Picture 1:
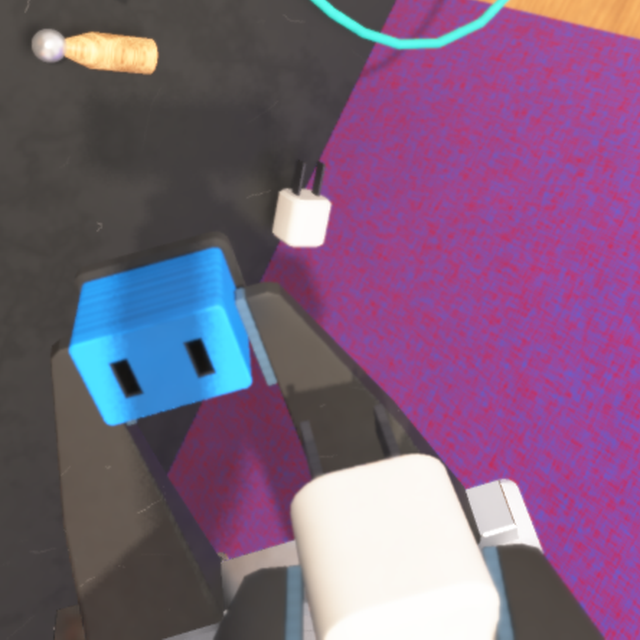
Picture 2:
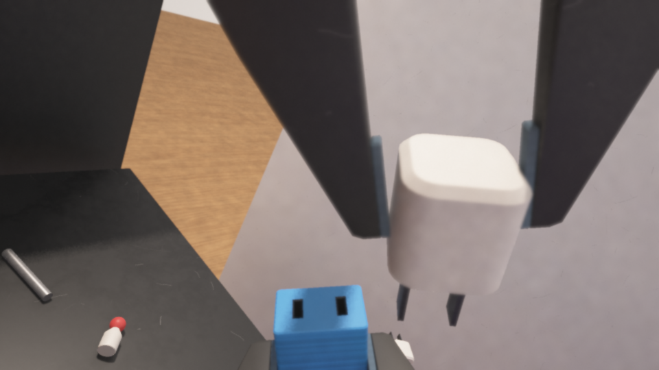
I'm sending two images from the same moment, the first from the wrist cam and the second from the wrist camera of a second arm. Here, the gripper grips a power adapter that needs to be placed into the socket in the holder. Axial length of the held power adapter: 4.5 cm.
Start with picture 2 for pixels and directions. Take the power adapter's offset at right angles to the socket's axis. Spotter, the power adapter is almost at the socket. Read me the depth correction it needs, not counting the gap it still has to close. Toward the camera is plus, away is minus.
-10.9 mm
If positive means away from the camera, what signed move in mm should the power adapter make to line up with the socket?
+10.9 mm
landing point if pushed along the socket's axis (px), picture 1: (335, 390)
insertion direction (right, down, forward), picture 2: [0.03, 0.89, 0.46]
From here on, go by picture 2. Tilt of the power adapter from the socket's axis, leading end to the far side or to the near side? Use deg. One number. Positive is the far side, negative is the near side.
+5
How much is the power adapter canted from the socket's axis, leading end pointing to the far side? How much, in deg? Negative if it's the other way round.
+5
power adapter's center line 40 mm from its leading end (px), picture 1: (407, 631)
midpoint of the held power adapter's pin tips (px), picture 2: (425, 314)
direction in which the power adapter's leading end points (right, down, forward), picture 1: [-0.28, -0.56, 0.78]
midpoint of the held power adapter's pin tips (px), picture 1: (342, 424)
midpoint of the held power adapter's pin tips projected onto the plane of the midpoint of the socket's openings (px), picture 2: (422, 340)
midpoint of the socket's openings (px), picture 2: (319, 307)
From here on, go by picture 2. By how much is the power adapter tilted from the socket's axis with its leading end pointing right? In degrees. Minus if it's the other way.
-5
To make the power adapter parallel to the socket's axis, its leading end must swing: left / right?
right
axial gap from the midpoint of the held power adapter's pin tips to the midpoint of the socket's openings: 9.2 mm
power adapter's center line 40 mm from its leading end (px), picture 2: (457, 179)
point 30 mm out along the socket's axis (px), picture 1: (155, 498)
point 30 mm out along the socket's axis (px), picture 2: (314, 218)
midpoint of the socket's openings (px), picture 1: (163, 368)
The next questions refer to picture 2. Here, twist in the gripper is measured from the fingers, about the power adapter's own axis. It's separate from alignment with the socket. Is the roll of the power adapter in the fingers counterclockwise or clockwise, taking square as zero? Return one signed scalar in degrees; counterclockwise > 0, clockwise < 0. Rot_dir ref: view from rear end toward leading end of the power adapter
-1
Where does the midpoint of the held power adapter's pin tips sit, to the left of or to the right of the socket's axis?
right
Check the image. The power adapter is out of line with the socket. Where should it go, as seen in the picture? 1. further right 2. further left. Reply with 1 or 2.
2
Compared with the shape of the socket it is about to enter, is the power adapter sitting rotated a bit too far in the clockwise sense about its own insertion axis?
Yes
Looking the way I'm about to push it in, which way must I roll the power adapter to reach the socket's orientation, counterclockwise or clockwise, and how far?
Counterclockwise, 9°.
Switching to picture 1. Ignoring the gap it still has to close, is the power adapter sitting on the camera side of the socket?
No
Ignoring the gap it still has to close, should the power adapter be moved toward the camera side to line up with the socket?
Yes
